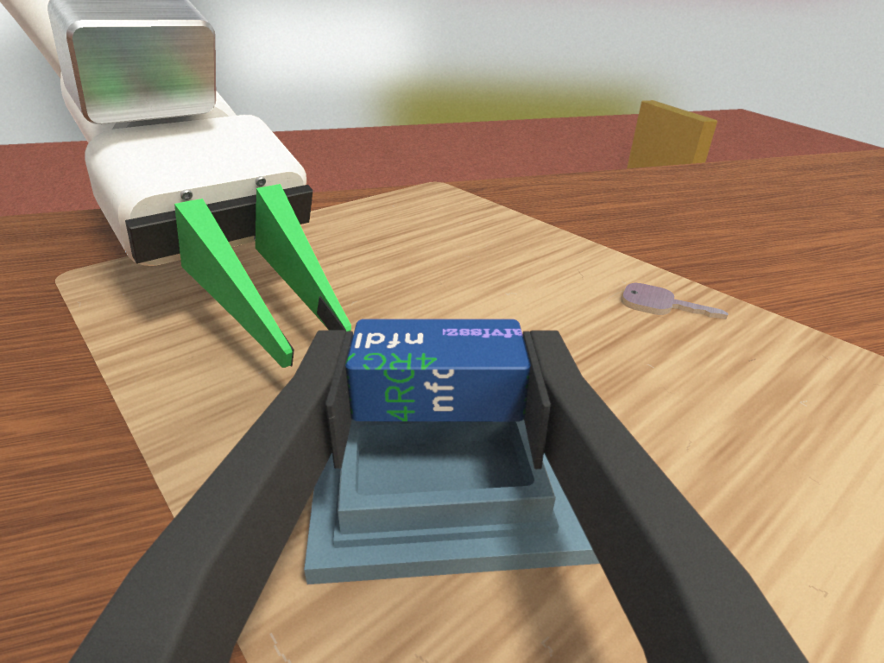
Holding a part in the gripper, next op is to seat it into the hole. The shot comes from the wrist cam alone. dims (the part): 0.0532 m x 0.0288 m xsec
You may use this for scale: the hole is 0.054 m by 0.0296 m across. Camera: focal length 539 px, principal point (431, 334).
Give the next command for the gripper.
Swing the part's top 3° to the near side, pivoting on its lower end. Twist it 6° counterclockwise, as seen from its top. Shift the part 2 mm right and 13 mm to the near side. Then guide it straight in.
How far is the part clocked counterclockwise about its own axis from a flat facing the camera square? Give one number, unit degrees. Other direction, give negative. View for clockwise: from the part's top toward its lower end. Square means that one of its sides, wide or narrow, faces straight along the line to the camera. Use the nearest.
0
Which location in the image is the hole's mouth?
(441, 453)
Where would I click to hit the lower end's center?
(437, 393)
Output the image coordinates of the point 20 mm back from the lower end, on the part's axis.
(437, 341)
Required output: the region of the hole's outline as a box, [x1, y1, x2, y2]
[354, 418, 536, 496]
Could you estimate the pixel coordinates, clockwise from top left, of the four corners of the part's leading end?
(362, 369), (512, 369), (523, 421), (351, 421)
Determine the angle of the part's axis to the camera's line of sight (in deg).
53°
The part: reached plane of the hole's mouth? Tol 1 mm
No
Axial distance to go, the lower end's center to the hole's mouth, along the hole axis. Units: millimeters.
14 mm
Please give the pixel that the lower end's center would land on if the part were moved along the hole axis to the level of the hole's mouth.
(436, 424)
